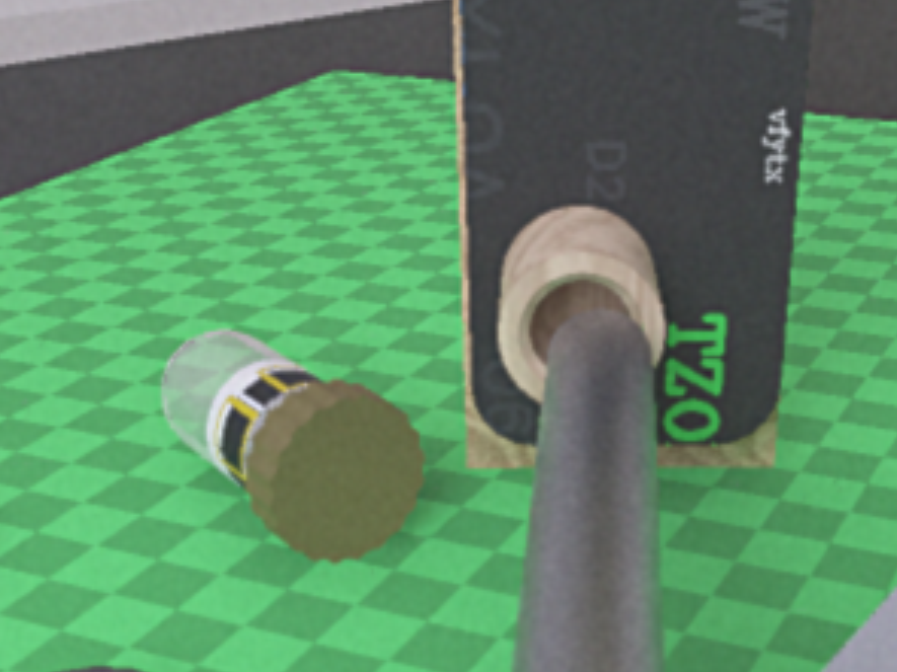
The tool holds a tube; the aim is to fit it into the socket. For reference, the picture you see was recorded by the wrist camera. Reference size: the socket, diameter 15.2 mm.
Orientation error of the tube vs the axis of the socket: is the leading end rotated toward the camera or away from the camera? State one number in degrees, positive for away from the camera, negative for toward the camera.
0
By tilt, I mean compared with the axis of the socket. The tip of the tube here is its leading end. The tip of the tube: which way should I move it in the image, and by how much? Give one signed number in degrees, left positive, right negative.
3°
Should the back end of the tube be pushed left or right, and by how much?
Right, 3°
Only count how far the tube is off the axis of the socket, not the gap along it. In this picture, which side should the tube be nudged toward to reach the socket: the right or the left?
It should be nudged toward the left.
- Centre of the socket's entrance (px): [581, 334]
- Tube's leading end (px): [600, 359]
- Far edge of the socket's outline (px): [585, 383]
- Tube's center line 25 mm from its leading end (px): [597, 430]
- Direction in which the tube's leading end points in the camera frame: [0.05, -0.53, 0.85]
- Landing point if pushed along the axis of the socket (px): [598, 343]
